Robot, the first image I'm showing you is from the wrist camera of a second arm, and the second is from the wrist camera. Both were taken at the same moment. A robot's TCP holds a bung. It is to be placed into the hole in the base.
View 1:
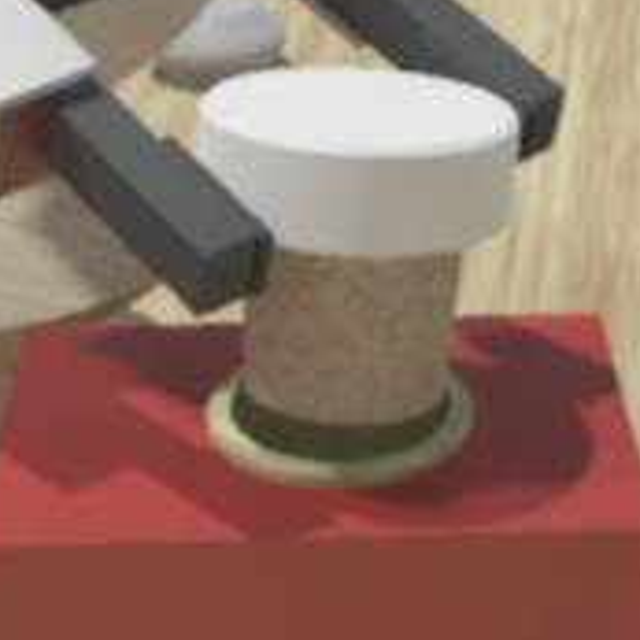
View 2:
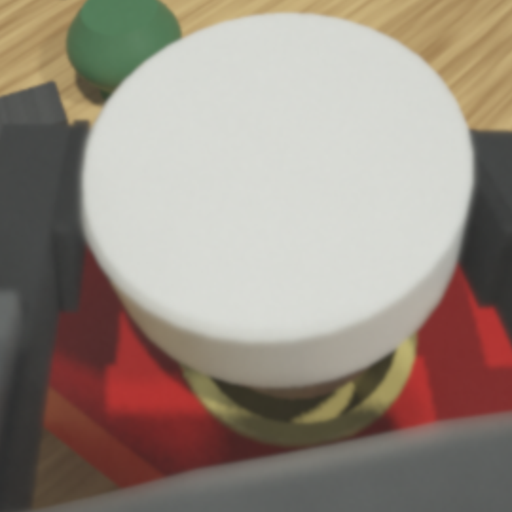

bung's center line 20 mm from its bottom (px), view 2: [288, 251]

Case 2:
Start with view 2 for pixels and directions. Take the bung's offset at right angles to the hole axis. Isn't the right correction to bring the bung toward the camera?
Yes
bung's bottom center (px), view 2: [298, 309]
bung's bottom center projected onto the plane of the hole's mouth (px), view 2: [296, 320]
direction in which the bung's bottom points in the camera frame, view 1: [-0.05, 0.96, 0.26]
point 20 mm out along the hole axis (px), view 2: [305, 265]
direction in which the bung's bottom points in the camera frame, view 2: [0.21, 0.55, 0.81]
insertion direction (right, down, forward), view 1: [0.03, 0.93, 0.37]
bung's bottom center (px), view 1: [343, 384]
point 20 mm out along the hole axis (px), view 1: [336, 288]

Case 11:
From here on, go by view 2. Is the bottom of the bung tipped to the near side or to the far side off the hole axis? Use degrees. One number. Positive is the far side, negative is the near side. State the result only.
4

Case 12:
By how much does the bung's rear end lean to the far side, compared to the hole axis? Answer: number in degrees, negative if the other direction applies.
-4
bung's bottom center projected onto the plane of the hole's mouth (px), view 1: [344, 407]
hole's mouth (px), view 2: [297, 326]
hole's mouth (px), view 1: [339, 404]
